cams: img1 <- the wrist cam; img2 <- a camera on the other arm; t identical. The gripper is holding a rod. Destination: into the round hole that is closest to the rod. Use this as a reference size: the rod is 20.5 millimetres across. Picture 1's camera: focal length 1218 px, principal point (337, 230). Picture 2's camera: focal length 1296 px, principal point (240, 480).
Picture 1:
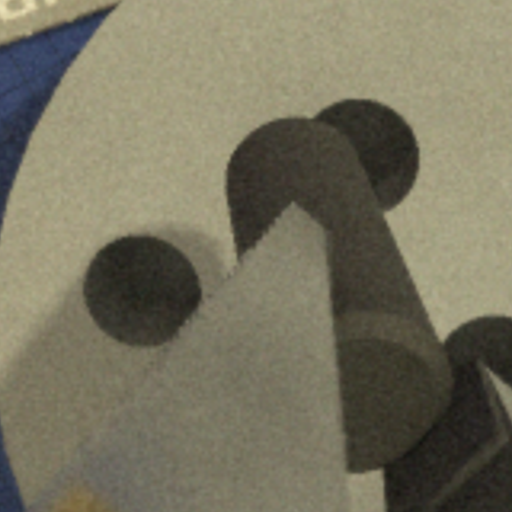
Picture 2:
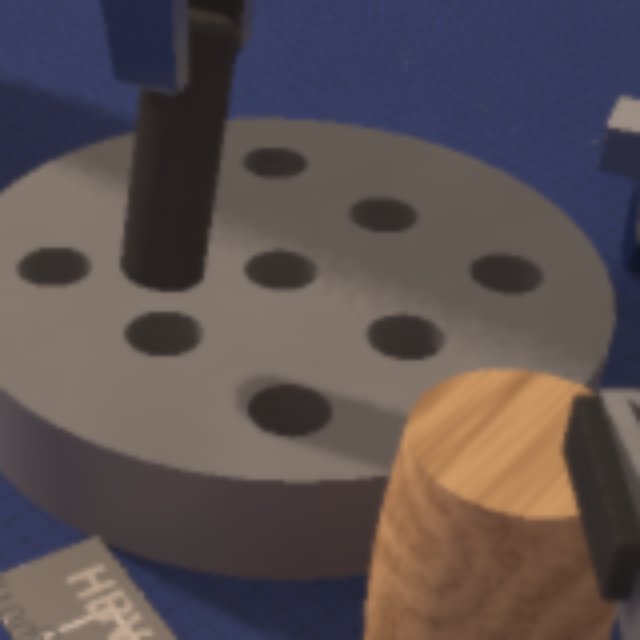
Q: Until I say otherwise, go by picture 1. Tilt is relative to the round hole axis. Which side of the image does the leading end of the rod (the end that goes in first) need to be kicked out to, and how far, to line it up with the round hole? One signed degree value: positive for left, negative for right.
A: -11.2°
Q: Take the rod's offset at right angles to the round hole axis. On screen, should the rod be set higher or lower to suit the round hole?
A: lower
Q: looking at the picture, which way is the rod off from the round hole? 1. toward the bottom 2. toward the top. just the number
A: 2
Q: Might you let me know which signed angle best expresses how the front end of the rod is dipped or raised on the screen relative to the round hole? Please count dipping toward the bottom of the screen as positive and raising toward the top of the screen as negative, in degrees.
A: -10.1°
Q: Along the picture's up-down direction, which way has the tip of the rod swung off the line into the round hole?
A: Upward
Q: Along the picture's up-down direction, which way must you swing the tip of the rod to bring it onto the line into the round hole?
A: Downward
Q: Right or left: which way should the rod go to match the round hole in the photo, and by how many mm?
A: Right, 9.3 mm
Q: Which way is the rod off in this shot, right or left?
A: It's off to the left.
